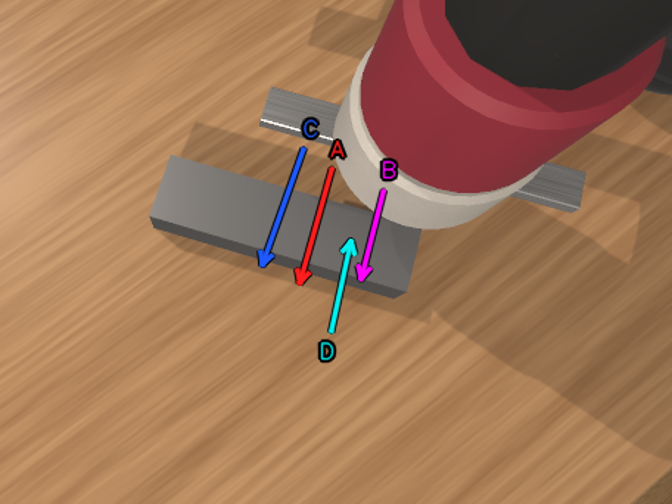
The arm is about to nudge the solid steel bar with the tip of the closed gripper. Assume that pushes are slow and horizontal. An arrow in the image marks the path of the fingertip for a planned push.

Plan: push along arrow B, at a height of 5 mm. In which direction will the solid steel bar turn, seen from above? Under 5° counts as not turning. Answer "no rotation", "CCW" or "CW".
CW
